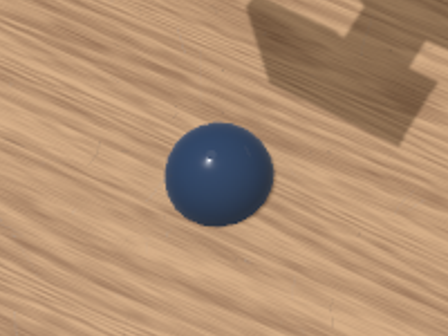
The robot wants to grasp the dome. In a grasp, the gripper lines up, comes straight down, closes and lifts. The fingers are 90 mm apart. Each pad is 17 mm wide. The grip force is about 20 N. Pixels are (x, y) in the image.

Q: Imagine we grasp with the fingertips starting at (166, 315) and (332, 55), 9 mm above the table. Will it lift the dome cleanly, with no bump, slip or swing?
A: No
